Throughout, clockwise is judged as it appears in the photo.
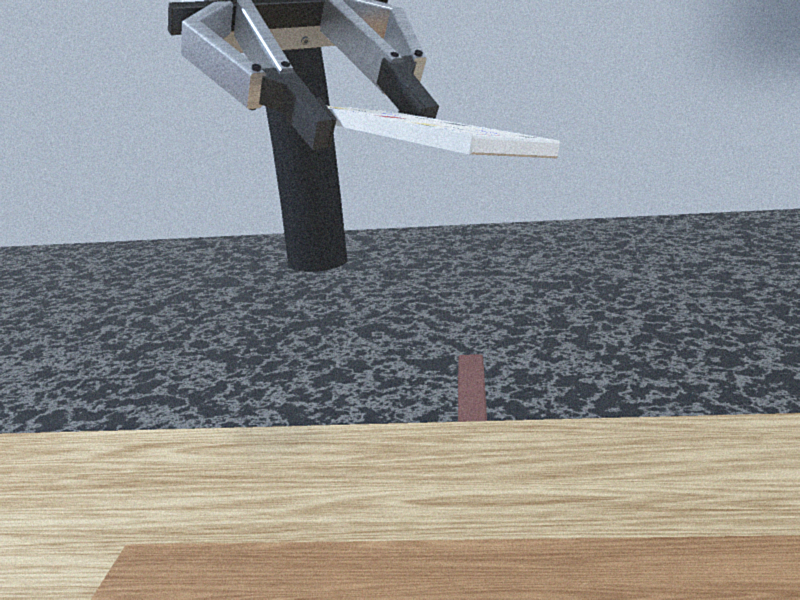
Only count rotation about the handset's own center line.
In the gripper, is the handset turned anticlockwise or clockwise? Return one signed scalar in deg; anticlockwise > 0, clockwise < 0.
-10.1
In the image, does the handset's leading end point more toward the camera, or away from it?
Toward
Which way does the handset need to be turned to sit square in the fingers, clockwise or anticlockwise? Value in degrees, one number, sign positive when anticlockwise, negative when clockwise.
10.1
